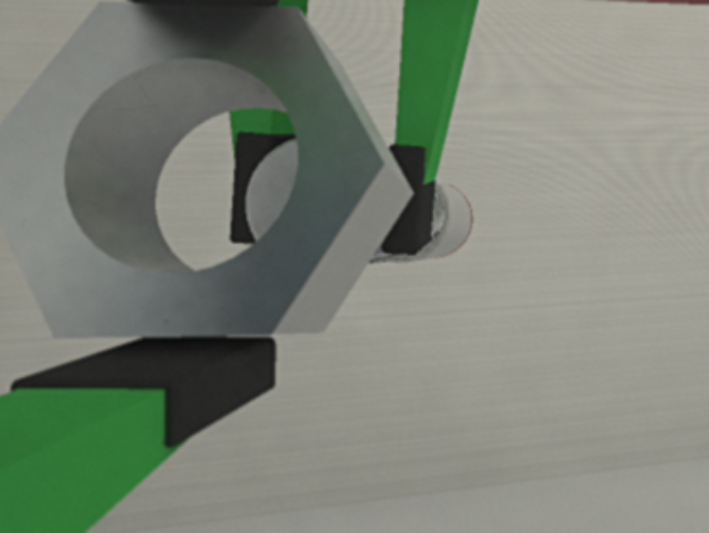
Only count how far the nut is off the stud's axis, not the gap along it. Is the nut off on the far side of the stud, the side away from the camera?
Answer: Yes
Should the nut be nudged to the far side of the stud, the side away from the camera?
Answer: No
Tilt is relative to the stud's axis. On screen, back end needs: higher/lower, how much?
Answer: Lower, 6°
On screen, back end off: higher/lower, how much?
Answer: Higher, 6°
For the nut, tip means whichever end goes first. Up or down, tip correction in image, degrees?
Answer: Up 6°
